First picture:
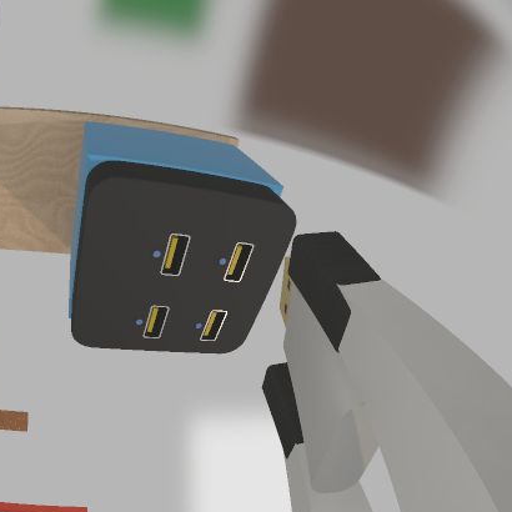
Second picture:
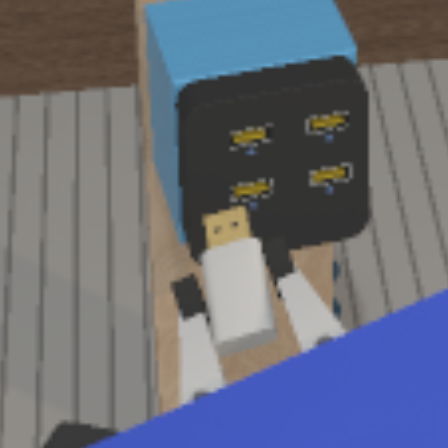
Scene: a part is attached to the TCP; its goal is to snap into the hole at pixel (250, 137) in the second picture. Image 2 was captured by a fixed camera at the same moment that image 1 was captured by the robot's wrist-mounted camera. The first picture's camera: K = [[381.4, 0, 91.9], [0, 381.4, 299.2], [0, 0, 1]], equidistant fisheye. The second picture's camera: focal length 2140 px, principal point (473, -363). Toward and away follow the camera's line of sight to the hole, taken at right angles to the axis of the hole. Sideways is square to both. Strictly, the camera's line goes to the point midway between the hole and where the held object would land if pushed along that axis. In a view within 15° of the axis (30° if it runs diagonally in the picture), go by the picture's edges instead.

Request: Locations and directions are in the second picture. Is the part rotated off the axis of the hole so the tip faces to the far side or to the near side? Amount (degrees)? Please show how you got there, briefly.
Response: Tip at (225, 215)
30 mm back along its center line: (239, 303)
If it were straight, that would be at (249, 279)
The difference has a component of 21.3 px to the far side
At about 2.83 px/mm, that's 21.3 / 2.83 = 7.5 mm
Its tail end leans asin(7.5 / 30) = 14° that way, so its tip points to the near side
So: 14° to the near side
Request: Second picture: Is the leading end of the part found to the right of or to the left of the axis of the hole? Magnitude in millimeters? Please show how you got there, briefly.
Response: Tip at (225, 215), hole at (250, 137)
Gap along the axis ≈ 30.0 mm
Pushed straight in, it lands at (204, 155)
Its miss has a component of 50.1 px left
Scale that way ≈ 3.38 px/mm
Offset = 50.1 / 3.38 = 14.8 mm
So: 14.8 mm left
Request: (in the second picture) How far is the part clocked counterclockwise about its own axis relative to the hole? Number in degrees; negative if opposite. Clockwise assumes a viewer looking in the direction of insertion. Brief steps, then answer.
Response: Across its tip, its midline runs from (205, 221) to (245, 209)
Matched to the hole, that would run from (204, 217) to (246, 212)
So it's rolled about 15° counterclockwise
So: +15
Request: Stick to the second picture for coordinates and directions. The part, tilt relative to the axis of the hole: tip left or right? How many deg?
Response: 9° right
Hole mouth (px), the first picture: (238, 262)
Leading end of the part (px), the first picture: (292, 283)
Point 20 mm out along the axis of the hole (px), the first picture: (264, 307)
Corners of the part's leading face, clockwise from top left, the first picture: (284, 256), (305, 256), (298, 308), (278, 308)
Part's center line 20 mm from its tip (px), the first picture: (315, 341)
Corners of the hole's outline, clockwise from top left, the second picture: (230, 133), (270, 126), (271, 140), (230, 147)
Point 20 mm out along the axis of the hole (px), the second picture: (266, 175)
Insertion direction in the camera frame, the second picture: [-0.32, -0.36, 0.88]
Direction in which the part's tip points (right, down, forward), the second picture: [-0.22, -0.62, 0.76]
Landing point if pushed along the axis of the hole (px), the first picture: (243, 216)
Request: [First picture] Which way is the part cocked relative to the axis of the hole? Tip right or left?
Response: Right
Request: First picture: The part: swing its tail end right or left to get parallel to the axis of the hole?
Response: Right
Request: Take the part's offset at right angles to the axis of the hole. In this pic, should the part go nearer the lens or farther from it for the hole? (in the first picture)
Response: Farther
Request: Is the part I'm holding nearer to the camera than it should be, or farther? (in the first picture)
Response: It's nearer than it should be.
